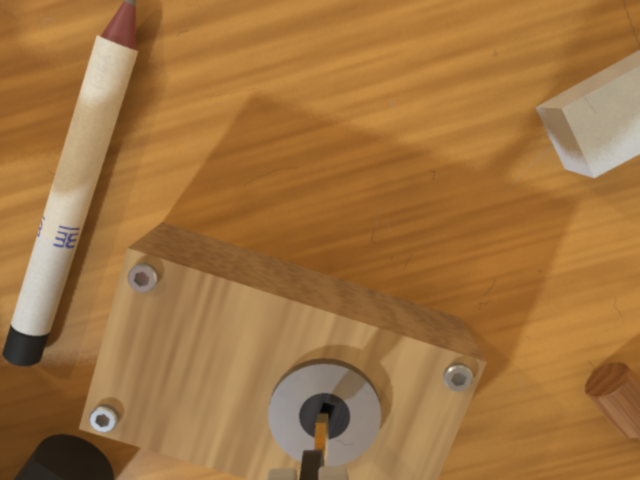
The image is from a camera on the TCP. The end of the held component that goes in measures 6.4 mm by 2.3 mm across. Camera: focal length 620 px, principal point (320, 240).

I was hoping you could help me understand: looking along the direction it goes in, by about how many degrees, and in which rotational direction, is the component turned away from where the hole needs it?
22° counterclockwise
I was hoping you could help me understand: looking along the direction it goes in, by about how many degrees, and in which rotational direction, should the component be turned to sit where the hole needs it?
22° clockwise
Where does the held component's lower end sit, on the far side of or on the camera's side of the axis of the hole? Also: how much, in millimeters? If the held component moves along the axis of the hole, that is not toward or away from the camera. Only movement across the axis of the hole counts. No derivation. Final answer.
Camera's side, 1.5 mm
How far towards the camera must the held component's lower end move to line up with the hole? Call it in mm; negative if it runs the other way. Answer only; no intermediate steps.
-1.5
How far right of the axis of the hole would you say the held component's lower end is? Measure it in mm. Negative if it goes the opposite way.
-0.3
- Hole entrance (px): (324, 416)
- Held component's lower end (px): (323, 417)
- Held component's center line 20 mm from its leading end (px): (319, 465)
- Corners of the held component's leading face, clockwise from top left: (318, 413), (327, 413), (328, 420), (318, 421)
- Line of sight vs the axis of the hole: 29°
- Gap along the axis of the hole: 3.1 mm
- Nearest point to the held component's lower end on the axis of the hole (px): (324, 423)
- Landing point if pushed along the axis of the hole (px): (323, 410)
